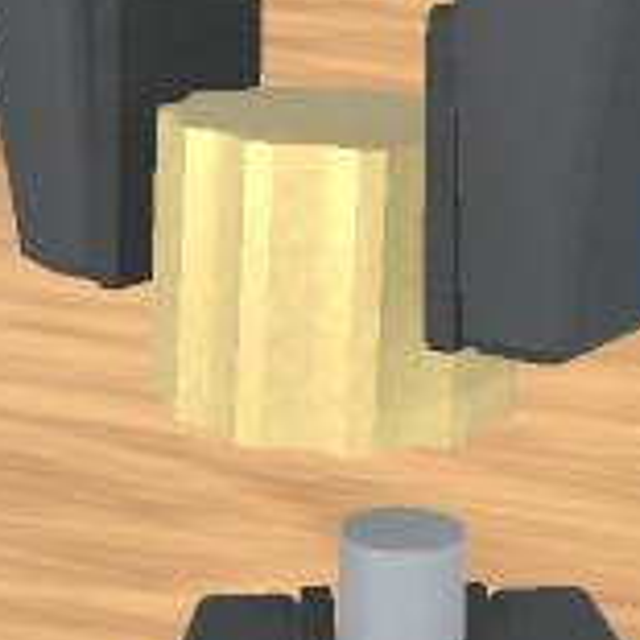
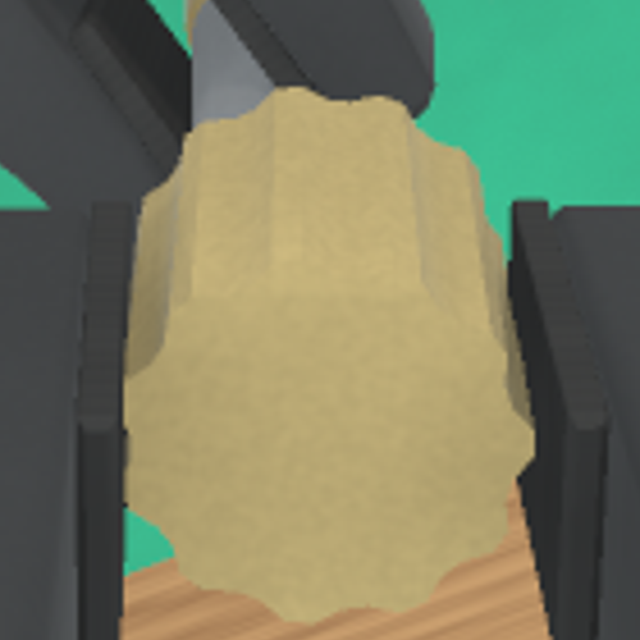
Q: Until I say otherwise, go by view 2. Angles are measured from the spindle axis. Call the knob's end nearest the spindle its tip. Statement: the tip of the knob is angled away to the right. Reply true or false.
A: true
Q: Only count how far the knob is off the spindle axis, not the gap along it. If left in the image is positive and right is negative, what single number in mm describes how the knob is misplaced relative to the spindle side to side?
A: -3.9 mm
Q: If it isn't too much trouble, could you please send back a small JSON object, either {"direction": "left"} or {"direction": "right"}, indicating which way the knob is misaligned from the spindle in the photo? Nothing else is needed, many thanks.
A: {"direction": "right"}
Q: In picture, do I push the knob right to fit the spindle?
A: No
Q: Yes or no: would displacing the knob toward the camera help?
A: No
